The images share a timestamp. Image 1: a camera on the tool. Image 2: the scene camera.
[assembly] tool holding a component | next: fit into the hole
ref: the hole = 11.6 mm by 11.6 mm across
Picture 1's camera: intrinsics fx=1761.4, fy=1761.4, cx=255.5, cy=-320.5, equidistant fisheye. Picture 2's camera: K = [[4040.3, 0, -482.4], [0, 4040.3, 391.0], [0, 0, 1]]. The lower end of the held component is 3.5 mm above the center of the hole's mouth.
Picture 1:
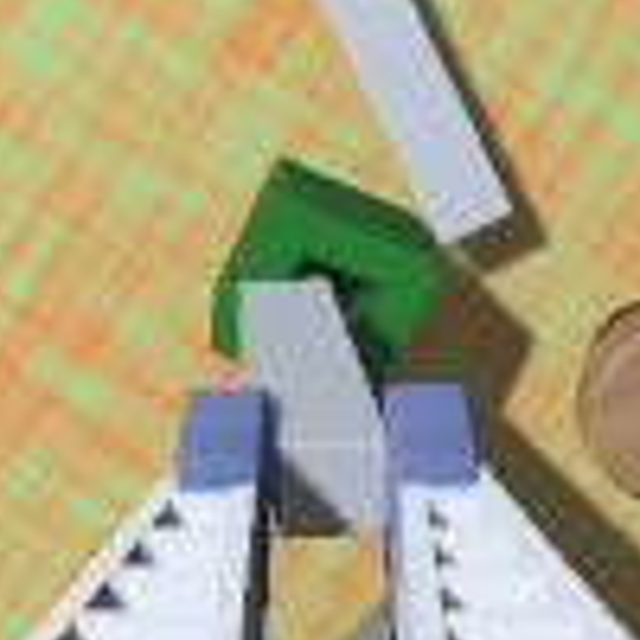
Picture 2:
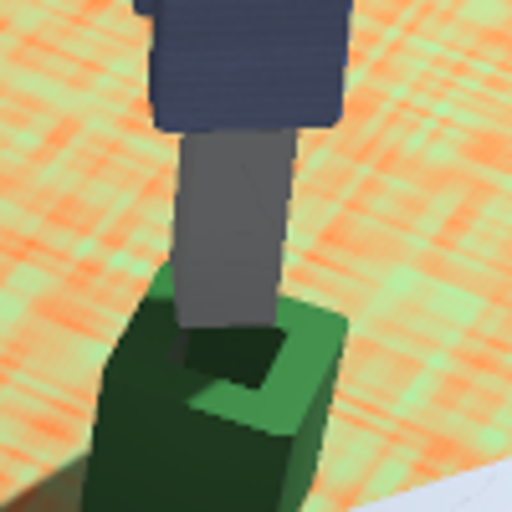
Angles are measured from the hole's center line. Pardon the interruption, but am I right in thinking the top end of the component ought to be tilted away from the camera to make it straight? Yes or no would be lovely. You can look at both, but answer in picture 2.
Yes
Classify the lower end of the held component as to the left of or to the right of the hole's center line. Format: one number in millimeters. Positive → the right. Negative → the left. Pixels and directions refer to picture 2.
-1.8
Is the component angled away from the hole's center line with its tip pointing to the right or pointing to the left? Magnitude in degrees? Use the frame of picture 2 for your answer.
Right, 3°
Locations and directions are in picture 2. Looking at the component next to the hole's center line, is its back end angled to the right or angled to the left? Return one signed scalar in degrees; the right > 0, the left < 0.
-3
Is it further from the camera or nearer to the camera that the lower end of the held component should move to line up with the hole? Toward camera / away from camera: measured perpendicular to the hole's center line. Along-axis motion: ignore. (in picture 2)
Nearer
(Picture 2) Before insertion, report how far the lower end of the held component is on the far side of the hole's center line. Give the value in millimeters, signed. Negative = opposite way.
5.1
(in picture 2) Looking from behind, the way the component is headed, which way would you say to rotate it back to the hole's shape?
Clockwise.
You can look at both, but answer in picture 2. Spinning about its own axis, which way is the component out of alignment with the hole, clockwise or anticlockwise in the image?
It's out anticlockwise.
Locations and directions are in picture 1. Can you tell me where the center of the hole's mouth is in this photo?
(324, 307)
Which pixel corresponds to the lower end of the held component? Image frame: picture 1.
(283, 320)
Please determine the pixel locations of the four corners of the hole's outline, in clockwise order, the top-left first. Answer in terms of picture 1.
(302, 251), (383, 286), (345, 362), (265, 328)
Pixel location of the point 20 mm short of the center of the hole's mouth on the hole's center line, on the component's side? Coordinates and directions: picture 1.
(331, 354)
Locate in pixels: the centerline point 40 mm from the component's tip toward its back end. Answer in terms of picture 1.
(323, 453)
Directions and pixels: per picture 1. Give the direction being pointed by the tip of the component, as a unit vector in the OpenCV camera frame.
[-0.09, -0.01, 1.00]
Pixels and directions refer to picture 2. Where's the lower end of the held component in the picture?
(221, 292)
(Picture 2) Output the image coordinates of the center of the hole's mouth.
(227, 346)
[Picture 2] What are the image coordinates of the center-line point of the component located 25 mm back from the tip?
(237, 141)
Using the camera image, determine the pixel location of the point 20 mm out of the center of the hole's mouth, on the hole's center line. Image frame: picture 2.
(252, 216)
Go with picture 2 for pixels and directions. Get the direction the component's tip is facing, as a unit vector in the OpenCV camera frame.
[0.06, 0.66, 0.75]
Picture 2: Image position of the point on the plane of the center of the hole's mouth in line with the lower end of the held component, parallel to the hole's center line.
(217, 314)
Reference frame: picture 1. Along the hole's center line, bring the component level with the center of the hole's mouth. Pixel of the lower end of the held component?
(283, 312)
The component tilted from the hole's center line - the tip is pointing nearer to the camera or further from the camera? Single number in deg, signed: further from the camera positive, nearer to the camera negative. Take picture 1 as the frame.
-5
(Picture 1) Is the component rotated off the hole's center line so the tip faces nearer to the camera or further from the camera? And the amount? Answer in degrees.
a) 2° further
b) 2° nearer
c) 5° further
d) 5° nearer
d
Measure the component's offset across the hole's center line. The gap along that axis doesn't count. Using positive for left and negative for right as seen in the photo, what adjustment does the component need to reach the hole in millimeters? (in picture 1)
-5.4 mm
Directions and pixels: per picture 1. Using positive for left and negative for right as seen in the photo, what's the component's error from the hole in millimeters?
+5.4 mm
